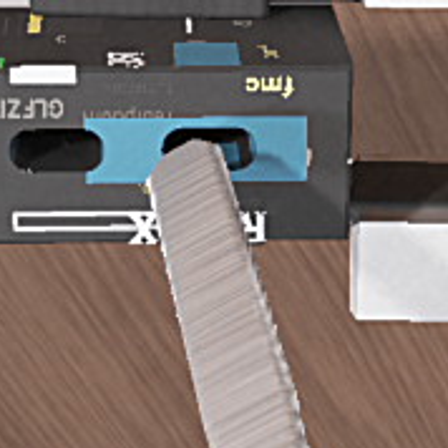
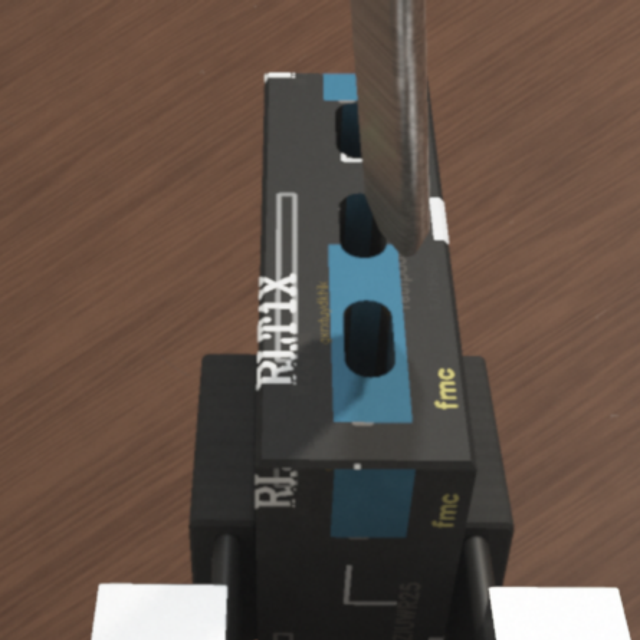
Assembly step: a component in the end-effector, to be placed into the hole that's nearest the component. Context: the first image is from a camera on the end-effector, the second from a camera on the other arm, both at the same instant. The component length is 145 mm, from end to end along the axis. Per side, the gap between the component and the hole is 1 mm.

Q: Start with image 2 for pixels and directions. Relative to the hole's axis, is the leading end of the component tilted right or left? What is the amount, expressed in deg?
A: right, 6.1°
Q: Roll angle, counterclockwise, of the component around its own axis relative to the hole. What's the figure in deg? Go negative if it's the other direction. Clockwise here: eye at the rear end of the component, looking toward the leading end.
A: 27.8
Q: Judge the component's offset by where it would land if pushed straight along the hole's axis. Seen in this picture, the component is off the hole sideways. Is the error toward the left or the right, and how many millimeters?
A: Toward the right, 2.0 mm
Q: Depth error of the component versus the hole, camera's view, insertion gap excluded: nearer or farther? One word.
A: farther
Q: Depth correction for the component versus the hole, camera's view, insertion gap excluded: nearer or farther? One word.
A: nearer
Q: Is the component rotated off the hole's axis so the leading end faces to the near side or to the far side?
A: far side
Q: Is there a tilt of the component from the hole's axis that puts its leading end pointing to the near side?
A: no
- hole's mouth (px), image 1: [209, 149]
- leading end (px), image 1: [181, 154]
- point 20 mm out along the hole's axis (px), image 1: [215, 201]
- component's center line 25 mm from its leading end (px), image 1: [206, 250]
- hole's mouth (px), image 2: [368, 337]
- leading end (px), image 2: [398, 238]
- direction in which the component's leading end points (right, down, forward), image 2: [0.11, 0.59, 0.80]
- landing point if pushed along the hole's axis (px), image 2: [390, 314]
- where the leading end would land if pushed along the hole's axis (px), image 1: [179, 129]
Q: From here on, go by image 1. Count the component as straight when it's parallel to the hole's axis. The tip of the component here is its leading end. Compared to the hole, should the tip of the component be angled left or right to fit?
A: Right.
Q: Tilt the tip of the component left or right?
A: Right
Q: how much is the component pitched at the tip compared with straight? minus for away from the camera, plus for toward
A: +7.1°
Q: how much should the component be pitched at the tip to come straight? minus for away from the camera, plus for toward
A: -7.1°
